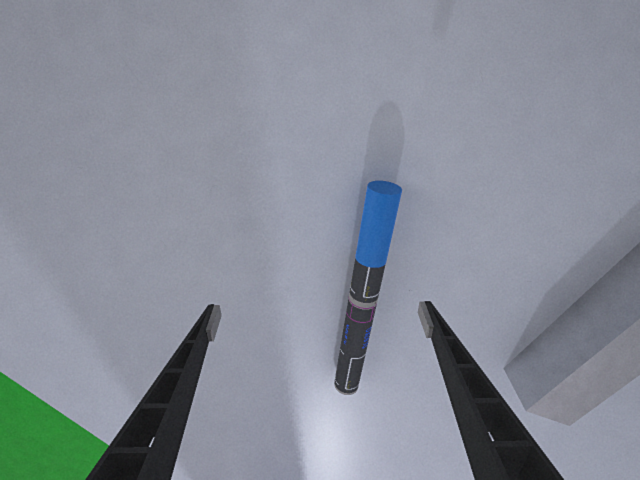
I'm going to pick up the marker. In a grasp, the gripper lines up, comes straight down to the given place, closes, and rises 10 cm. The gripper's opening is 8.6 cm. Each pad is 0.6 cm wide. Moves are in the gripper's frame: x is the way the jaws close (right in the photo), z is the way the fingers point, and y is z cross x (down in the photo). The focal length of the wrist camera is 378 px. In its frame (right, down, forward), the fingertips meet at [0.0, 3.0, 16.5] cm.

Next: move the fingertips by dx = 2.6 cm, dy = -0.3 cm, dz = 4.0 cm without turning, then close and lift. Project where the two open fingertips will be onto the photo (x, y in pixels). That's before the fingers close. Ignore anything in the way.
[286, 253] and [451, 250]

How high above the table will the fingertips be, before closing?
0.5 cm

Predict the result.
It's held firmly, and lifts cleanly.

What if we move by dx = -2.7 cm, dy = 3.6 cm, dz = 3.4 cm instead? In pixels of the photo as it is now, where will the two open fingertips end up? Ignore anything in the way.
[195, 318] and [348, 316]
